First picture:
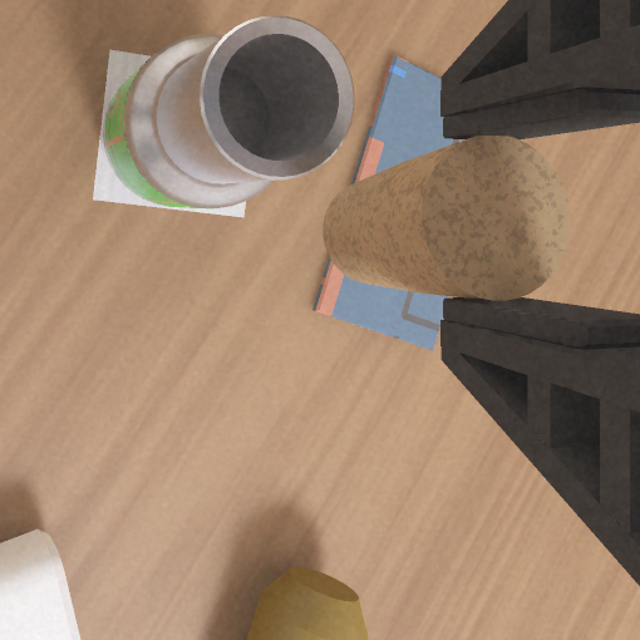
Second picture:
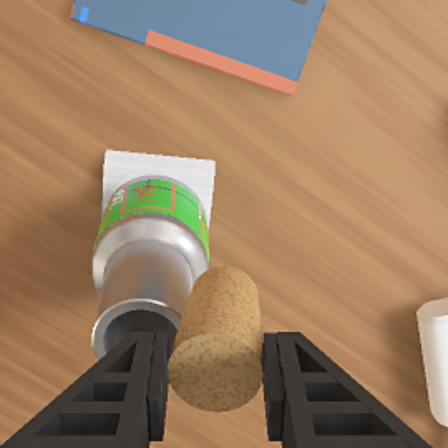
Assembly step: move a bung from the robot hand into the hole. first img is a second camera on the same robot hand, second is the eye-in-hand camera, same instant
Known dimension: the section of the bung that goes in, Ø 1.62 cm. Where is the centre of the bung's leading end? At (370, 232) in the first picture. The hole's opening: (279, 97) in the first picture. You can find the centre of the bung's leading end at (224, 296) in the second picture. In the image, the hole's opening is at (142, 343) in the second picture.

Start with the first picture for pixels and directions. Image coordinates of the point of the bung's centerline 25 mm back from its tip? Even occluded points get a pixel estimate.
(477, 219)
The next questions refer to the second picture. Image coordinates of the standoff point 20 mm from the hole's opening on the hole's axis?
(135, 397)
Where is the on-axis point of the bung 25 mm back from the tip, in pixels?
(216, 363)
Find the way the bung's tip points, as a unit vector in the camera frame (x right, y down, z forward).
[0.07, -0.51, 0.86]
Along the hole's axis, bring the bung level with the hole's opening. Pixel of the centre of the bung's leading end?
(224, 292)
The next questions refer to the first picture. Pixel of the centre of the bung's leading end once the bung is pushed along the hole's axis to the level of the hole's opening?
(364, 231)
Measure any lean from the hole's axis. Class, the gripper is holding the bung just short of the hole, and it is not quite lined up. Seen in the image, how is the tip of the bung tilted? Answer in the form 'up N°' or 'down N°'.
down 6°
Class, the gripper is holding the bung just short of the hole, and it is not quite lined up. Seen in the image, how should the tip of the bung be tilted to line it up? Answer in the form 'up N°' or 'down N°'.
up 6°
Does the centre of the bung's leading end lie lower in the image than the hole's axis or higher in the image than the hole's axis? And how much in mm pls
lower, 19.5 mm
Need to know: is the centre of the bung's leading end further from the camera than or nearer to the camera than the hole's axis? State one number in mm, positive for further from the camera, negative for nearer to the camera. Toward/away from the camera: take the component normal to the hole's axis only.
10.7
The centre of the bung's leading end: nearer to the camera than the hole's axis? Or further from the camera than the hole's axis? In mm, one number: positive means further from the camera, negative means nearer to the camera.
10.7
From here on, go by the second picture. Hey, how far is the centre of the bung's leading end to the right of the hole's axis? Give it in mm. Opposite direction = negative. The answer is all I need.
17.6
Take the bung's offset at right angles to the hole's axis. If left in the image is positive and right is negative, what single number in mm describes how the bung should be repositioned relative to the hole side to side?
+17.6 mm
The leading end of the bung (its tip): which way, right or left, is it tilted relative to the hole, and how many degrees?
Right, 6°
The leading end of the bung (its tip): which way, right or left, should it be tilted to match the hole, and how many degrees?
Left, 6°
